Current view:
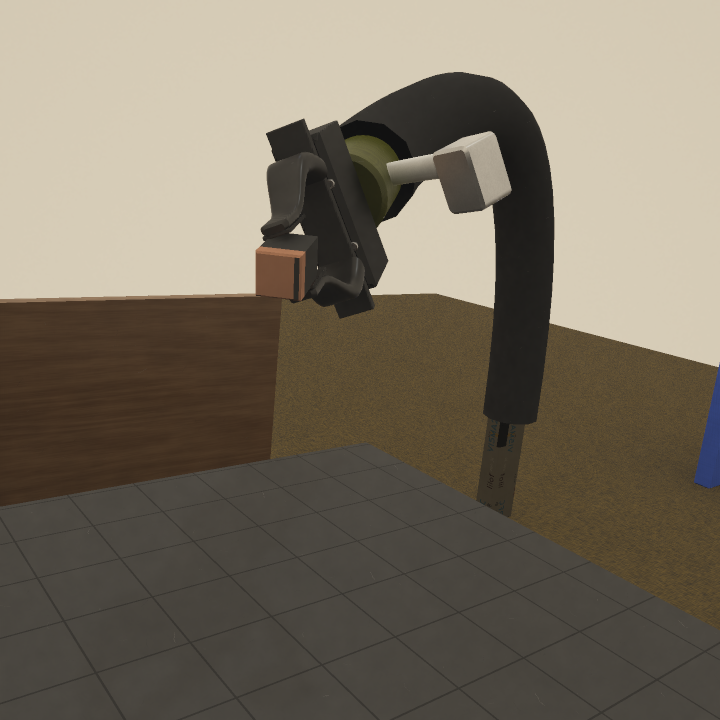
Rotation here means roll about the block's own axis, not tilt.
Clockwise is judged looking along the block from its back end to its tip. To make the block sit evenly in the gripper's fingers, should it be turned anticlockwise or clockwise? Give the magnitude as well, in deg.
24° clockwise
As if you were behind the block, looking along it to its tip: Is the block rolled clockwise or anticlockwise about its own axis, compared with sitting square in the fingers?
anticlockwise
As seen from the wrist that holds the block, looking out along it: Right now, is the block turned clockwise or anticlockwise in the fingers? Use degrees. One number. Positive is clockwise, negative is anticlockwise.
-24
